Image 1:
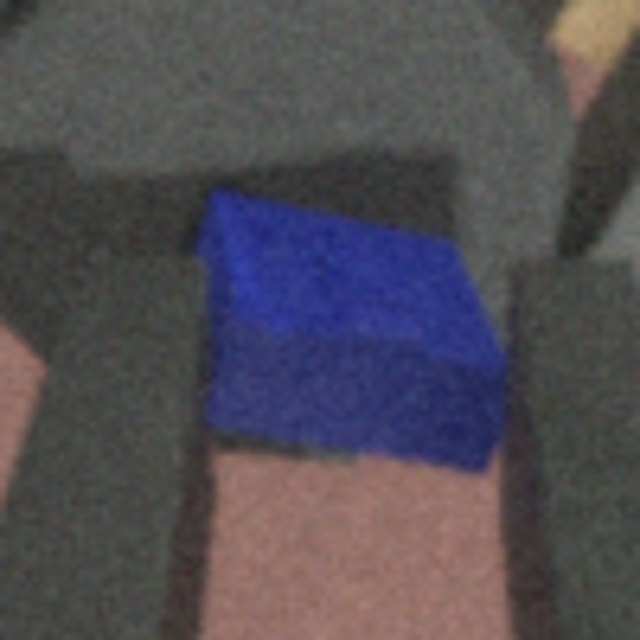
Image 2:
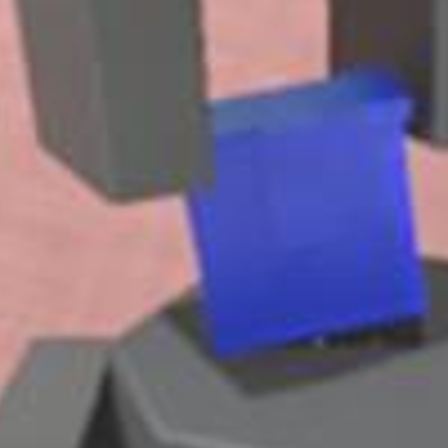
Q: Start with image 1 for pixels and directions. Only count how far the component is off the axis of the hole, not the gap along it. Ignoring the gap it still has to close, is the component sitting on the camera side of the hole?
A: Yes
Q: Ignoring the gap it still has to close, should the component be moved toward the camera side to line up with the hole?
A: No
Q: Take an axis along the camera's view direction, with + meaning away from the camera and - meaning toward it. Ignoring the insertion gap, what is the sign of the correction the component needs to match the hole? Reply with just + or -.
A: +
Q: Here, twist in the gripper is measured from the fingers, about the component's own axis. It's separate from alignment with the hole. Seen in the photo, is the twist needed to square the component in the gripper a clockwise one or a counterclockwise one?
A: It's a counterclockwise twist.
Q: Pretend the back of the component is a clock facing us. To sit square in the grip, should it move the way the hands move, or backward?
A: It should move backward, 17.0°.
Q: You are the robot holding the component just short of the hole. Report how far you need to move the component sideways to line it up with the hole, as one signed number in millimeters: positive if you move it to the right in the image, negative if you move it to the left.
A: -1.3 mm
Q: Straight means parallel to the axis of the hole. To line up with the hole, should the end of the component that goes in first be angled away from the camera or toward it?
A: toward
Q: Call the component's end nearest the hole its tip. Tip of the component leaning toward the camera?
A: No
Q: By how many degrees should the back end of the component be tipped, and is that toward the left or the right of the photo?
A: 9.5°, toward the left.
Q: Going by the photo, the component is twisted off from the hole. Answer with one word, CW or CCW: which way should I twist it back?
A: CW
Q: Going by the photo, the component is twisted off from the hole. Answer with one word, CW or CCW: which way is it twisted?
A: CCW
